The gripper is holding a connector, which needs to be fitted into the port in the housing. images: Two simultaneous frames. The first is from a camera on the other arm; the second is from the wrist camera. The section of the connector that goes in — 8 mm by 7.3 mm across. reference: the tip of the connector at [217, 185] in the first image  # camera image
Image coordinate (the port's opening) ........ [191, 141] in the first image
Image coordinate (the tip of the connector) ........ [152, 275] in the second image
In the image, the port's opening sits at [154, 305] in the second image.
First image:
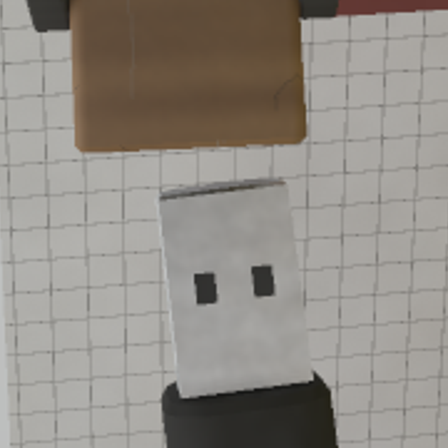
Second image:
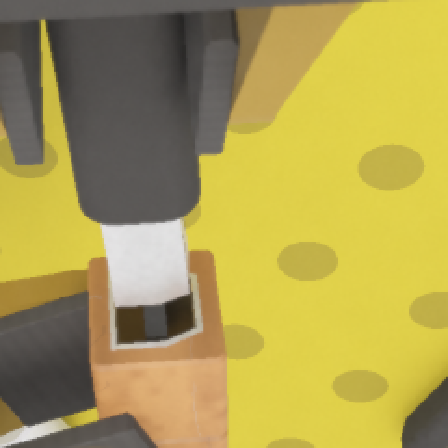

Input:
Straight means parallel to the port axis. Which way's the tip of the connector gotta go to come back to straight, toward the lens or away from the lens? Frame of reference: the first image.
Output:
Toward
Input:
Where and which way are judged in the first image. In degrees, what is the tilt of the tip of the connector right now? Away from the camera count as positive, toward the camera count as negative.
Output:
+3°
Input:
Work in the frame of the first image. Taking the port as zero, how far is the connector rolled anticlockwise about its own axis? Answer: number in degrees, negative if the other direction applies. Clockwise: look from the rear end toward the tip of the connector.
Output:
-4
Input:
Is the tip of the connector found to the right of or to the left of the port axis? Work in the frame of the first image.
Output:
right
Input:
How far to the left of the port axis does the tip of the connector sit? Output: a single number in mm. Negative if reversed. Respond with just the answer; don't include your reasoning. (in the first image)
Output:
-1.5
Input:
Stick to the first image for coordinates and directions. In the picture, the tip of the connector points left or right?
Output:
left
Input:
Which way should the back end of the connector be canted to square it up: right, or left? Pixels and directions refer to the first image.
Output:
It should be canted left.
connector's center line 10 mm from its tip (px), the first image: [238, 350]
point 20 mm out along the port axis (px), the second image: [144, 169]
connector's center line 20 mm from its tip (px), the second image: [131, 125]
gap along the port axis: 2.8 mm
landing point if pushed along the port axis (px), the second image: [154, 292]
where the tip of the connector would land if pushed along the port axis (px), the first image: [215, 140]
